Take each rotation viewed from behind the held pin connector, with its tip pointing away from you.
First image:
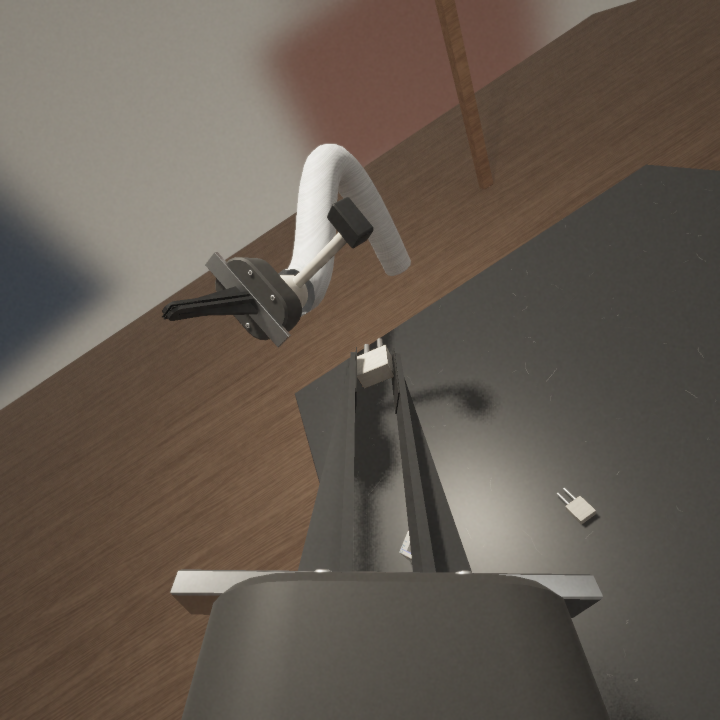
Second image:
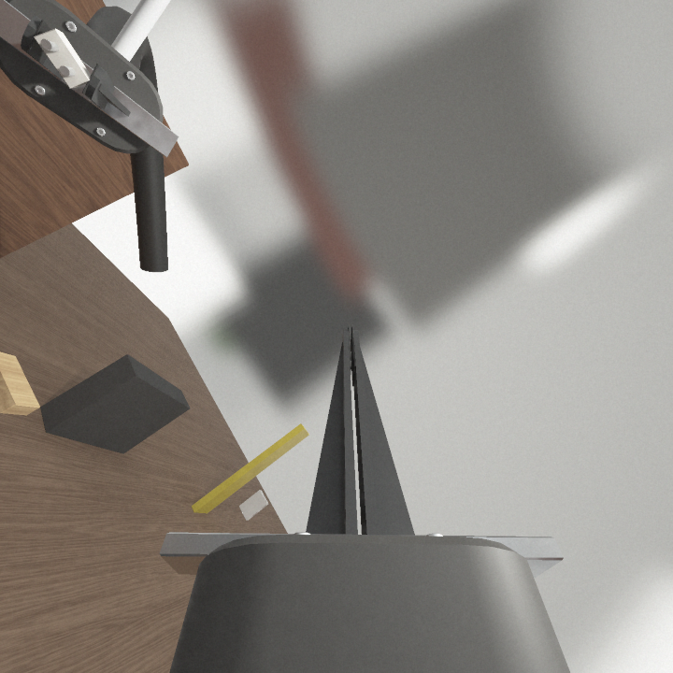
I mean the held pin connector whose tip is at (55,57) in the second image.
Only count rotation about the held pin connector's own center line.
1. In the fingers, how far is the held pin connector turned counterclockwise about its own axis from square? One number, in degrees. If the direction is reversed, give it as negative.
28
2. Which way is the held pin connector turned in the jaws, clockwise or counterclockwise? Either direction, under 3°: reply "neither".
counterclockwise
